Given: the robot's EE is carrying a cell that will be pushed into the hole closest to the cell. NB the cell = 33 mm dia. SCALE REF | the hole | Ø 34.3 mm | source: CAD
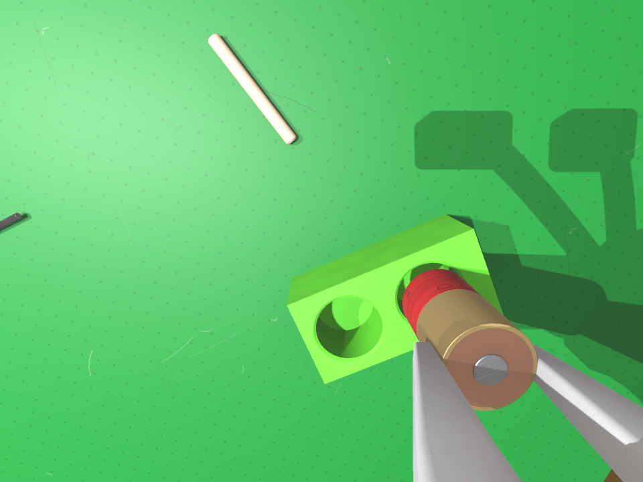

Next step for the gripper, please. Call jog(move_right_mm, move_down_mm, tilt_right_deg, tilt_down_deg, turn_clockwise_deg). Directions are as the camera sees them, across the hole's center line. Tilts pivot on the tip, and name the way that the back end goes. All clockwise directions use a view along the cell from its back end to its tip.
jog(0.0, 0.3, 0, 0, 0)
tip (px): x=436, y=301
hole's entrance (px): x=431, y=296
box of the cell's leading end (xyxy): [402, 268, 469, 332]
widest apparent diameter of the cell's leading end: 69 px
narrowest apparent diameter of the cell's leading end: 62 px
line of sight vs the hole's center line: 26°
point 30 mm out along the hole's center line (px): x=451, y=321
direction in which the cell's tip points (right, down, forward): [-0.01, -0.23, 0.97]
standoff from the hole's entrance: 7.2 mm
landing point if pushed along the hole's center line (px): x=431, y=295
